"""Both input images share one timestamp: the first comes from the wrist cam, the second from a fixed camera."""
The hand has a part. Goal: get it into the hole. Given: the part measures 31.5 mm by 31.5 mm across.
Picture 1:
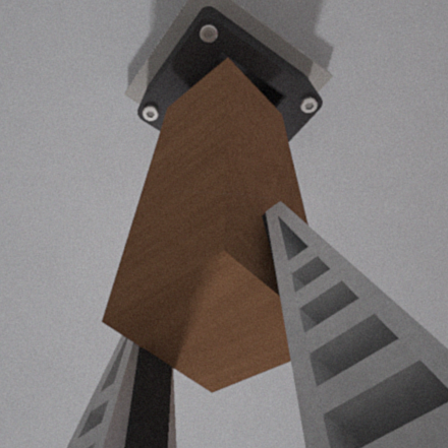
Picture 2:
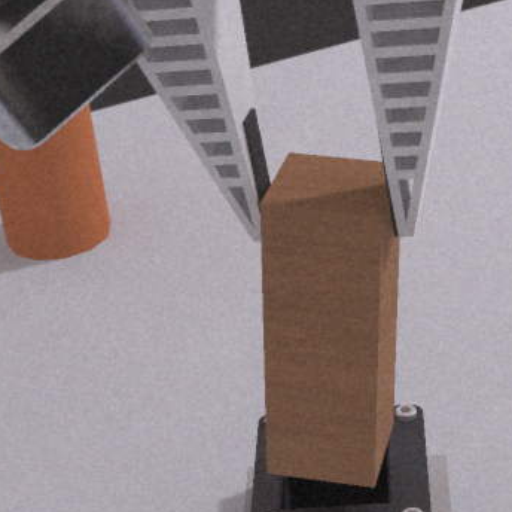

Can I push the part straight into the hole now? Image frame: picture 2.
No. Tilt the part's tail end 5 deg to the left, pivoting on its leading end. Twist it 12 deg anticlockwise, as seen from its tail end. Shift the part 3.2 mm away from the viewer. Then guide it straight in.
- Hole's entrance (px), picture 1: (229, 104)
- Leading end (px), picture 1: (224, 111)
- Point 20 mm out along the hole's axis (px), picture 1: (232, 125)
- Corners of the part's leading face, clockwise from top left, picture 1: (167, 107), (227, 57), (282, 114), (221, 157)
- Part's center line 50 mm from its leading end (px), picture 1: (221, 199)
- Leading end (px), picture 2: (331, 447)
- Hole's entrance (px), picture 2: (334, 470)
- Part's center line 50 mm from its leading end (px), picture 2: (332, 303)
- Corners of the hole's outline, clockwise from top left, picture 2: (284, 441), (386, 435), (388, 501), (280, 507)
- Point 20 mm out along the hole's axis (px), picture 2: (329, 417)
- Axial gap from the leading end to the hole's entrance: 11.2 mm
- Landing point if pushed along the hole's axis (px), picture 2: (334, 477)
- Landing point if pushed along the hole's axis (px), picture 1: (223, 100)
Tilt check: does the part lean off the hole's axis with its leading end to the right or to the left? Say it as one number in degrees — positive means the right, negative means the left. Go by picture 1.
+3
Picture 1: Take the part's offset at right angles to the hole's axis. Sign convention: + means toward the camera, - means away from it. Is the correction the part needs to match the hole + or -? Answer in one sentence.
The correction is -.
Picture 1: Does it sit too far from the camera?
No.
